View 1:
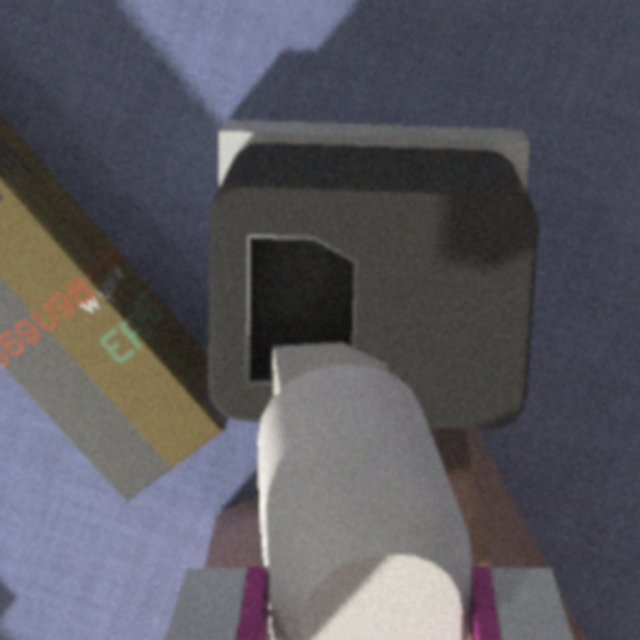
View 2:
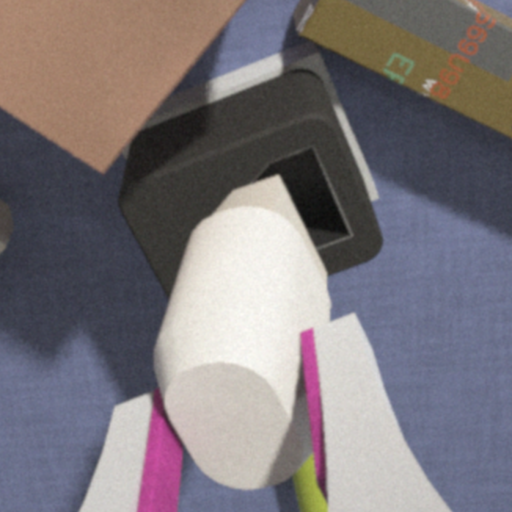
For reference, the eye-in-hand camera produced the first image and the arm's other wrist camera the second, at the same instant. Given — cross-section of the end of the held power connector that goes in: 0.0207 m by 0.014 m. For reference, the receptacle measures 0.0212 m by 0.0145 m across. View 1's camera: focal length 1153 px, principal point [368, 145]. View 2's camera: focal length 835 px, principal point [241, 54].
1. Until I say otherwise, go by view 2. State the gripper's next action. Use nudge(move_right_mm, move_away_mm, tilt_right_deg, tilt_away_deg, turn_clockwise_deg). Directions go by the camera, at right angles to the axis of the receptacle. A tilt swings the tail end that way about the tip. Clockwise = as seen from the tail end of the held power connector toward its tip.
nudge(6.5, 5.5, 8, 0, 2)
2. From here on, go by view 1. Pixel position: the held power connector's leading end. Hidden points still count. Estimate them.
[330, 418]
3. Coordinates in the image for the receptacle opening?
[301, 311]
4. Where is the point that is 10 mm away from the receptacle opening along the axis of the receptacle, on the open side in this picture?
[297, 339]
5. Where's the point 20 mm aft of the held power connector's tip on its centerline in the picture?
[350, 510]
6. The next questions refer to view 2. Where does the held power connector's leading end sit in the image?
[266, 236]
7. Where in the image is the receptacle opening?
[297, 205]
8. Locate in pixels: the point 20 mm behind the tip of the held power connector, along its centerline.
[253, 310]
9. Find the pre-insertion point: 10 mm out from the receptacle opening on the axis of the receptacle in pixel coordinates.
[302, 233]
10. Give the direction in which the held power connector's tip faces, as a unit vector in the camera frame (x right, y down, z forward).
[0.12, -0.36, 0.93]
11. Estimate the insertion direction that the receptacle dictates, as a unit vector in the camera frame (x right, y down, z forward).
[-0.03, -0.35, 0.94]
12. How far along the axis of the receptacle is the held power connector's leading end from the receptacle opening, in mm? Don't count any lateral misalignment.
18 mm
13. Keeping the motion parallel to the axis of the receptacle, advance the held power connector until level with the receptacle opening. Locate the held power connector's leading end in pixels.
[261, 184]
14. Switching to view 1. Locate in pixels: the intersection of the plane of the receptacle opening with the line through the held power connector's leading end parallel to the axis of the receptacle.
[334, 360]
